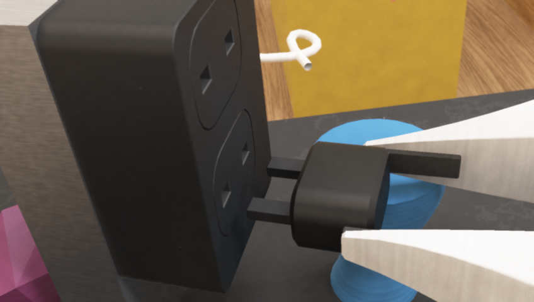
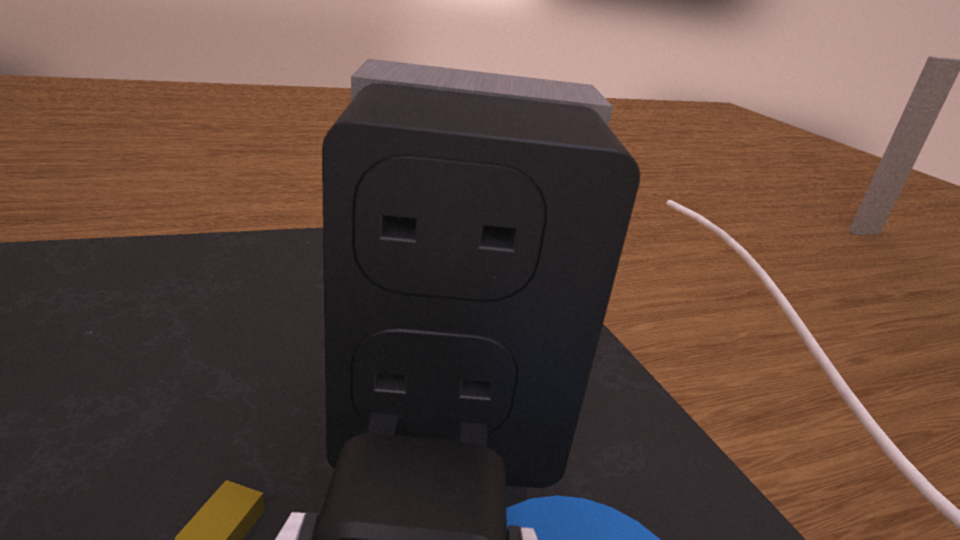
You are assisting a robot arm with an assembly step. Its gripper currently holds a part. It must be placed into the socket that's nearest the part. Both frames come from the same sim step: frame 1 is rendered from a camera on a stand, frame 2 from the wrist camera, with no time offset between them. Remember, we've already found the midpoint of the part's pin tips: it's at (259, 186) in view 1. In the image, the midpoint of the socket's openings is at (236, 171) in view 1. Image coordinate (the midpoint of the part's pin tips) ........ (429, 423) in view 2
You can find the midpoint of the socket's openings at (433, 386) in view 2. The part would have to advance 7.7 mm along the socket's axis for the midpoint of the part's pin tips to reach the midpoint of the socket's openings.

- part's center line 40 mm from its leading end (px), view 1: (377, 200)
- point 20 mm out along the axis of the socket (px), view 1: (293, 177)
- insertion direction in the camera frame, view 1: [-0.96, -0.09, 0.26]
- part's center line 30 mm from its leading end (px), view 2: (414, 526)
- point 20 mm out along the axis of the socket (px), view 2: (428, 444)
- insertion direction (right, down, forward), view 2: [-0.02, -0.48, 0.88]
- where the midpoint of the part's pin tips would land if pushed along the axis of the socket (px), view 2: (431, 402)
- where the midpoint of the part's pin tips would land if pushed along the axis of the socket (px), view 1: (237, 184)

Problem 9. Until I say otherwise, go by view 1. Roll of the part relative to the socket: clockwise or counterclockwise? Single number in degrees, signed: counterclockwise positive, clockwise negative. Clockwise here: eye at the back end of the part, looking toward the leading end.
0

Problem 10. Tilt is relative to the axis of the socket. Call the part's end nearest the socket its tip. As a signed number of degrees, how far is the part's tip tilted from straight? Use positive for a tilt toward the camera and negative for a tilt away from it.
-2°

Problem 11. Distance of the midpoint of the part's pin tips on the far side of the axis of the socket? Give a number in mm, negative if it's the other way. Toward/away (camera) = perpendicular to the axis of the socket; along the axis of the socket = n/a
3.4
